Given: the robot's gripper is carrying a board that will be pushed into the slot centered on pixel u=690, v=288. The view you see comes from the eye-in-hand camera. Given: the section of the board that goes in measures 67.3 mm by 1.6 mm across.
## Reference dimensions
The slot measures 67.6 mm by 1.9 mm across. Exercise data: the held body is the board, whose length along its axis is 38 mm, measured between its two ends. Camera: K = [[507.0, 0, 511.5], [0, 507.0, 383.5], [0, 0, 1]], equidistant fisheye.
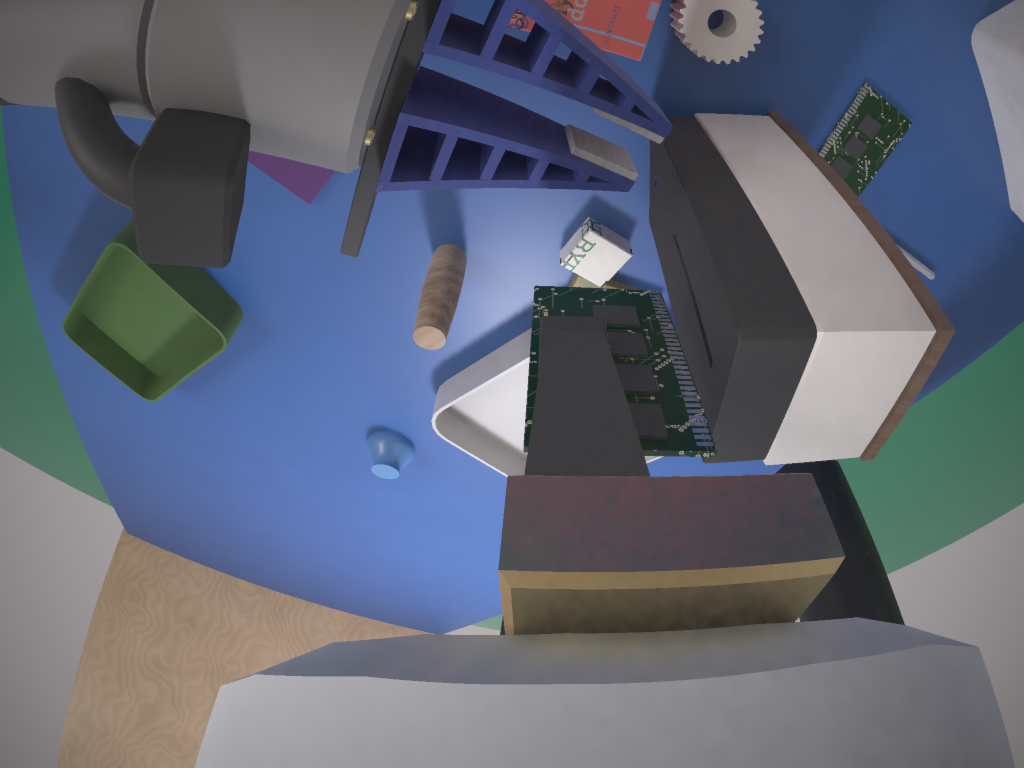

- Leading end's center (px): x=684, y=356
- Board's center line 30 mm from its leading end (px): x=564, y=352
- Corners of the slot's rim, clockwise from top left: x=673, y=232, x=711, y=358, x=710, y=363, x=673, y=236
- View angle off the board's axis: 74°
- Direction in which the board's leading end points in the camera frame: [1.00, 0.04, -0.06]
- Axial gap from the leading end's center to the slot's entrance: 1.14 cm
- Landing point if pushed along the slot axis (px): x=727, y=355
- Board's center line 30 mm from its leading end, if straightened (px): x=564, y=361
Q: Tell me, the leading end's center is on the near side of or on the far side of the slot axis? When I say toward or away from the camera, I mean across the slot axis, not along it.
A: Near side
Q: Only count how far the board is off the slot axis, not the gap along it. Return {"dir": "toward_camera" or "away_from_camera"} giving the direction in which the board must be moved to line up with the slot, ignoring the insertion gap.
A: {"dir": "away_from_camera"}
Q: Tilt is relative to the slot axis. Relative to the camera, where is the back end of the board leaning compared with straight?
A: Toward the camera
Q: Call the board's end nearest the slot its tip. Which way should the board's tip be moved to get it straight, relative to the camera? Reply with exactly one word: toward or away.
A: toward
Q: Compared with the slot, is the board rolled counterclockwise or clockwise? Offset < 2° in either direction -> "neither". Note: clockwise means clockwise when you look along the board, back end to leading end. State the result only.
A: Counterclockwise
